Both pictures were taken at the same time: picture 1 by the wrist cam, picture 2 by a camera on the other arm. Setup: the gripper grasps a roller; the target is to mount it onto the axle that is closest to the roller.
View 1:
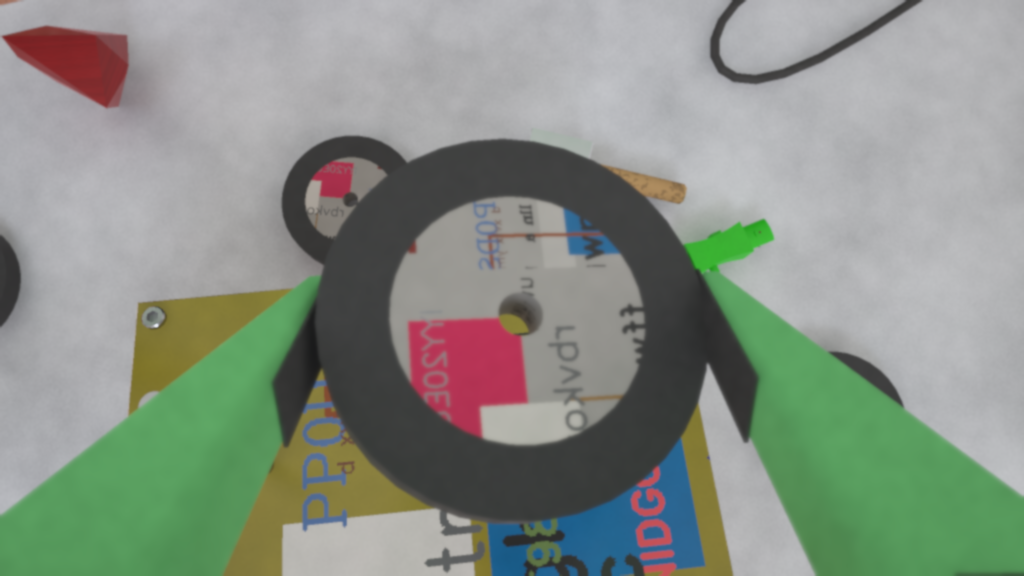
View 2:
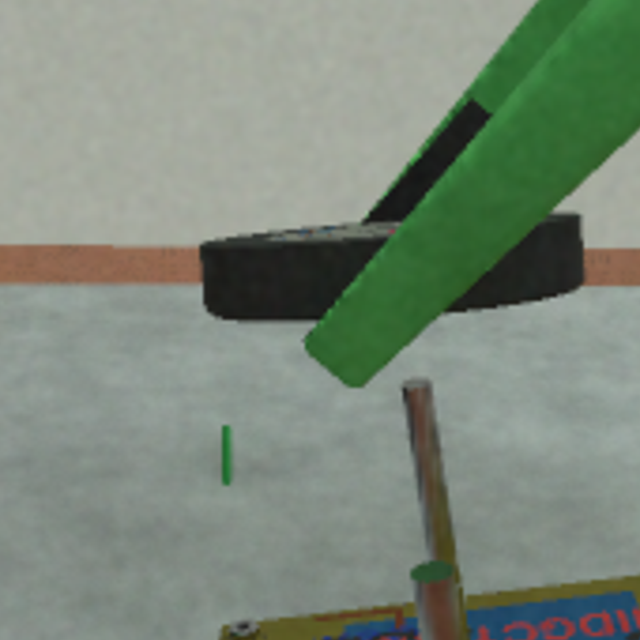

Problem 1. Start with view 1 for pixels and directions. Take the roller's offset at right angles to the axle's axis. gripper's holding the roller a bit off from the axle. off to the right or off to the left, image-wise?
to the left
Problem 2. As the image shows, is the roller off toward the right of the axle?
No
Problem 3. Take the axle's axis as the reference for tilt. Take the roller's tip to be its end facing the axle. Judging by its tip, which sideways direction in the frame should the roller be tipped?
Right
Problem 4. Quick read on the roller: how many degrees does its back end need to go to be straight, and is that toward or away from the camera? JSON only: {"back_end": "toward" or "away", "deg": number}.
{"back_end": "away", "deg": 2.8}
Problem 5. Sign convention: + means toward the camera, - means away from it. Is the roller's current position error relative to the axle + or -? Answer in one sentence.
The error is -.
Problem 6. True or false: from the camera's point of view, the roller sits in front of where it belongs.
False
